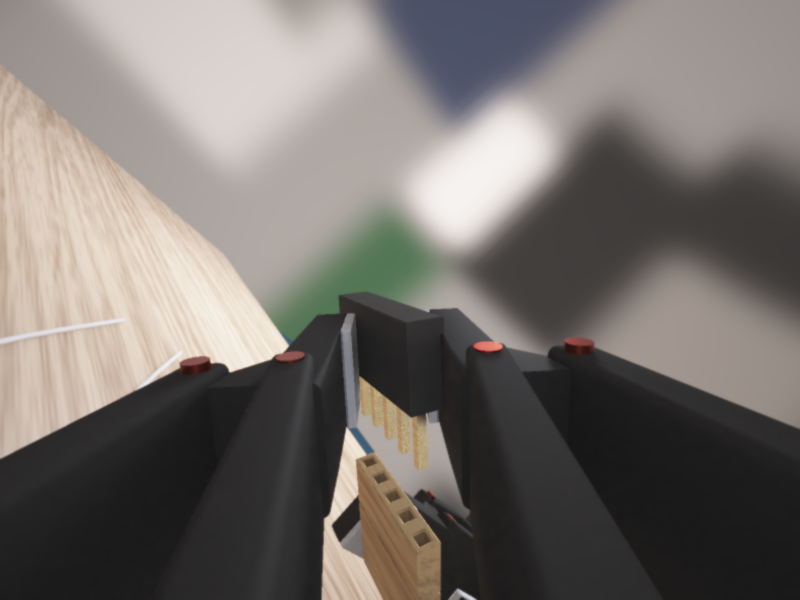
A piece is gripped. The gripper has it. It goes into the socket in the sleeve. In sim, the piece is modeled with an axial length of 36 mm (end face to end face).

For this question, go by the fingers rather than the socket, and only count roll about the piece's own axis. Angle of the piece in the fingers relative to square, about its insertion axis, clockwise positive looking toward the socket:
-25.2°
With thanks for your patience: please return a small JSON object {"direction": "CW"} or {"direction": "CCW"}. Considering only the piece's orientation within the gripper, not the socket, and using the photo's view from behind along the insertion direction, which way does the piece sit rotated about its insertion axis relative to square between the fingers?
{"direction": "CCW"}
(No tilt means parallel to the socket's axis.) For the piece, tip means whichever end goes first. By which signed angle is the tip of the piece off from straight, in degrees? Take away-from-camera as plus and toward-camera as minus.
-7.8°
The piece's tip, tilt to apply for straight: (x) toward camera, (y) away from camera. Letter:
y
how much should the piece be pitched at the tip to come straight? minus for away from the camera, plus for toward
-7.8°
